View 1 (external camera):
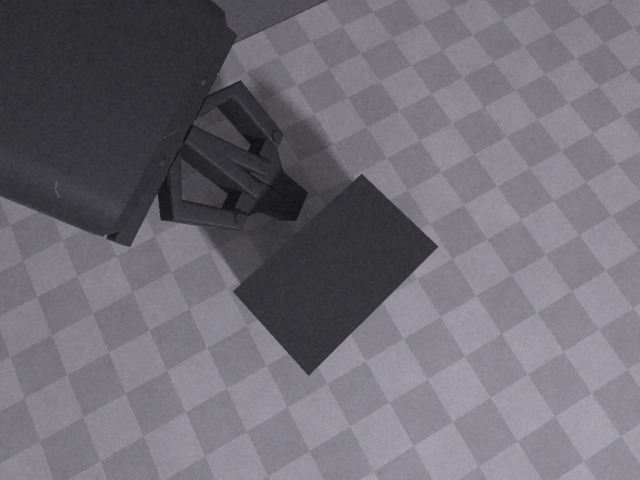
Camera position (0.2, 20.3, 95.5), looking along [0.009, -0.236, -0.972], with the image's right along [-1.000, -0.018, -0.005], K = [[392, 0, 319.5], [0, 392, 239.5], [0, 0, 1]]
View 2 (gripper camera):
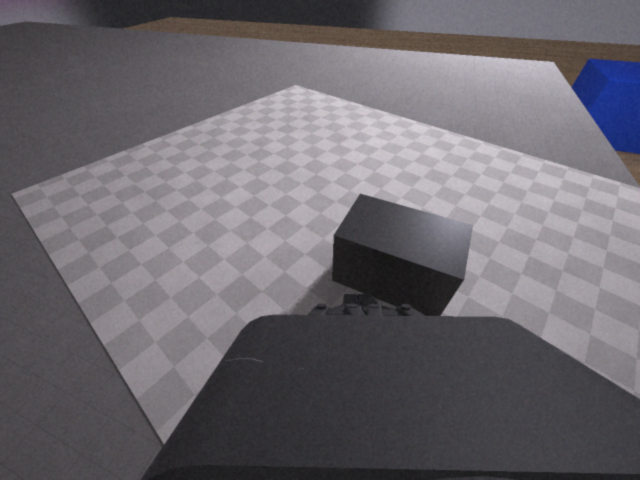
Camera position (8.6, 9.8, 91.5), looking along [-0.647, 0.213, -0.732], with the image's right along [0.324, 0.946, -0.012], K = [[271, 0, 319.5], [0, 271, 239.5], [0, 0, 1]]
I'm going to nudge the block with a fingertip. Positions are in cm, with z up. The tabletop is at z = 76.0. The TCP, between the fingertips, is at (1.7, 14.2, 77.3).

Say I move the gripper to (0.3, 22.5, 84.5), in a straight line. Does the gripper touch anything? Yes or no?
Yes
